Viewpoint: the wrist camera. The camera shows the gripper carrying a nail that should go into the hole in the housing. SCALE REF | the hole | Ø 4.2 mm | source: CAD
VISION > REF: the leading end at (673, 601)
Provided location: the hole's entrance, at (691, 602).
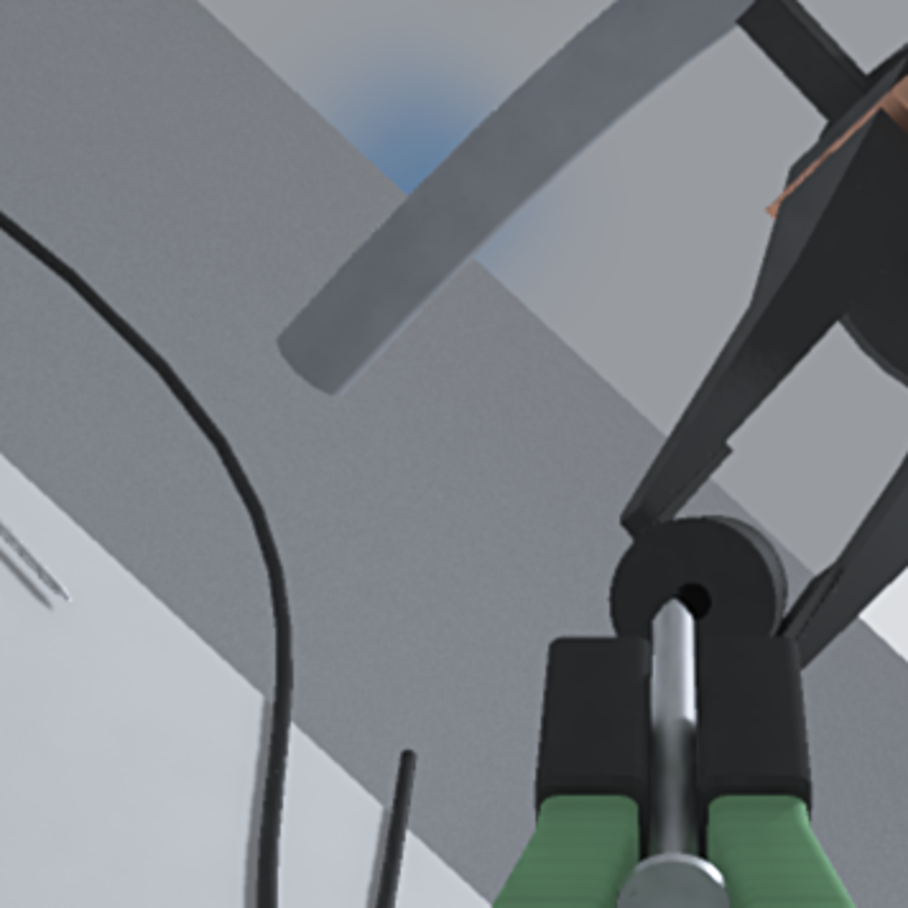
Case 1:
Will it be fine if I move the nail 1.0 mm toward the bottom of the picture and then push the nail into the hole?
No. Swing the nail's tail end 5.6° to the left and 20.2° toward the top of the picture, pivoting on its leading end. Then make that move, and guide it straight in.
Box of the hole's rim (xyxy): [672, 582, 711, 622]
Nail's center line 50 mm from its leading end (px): (673, 879)
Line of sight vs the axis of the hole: 6.2°
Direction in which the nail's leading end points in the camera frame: [0.00, -0.22, 0.98]
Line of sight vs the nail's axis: 23.2°
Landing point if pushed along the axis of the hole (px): (689, 592)
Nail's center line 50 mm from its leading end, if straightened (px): (600, 638)
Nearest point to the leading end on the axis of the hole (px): (675, 611)
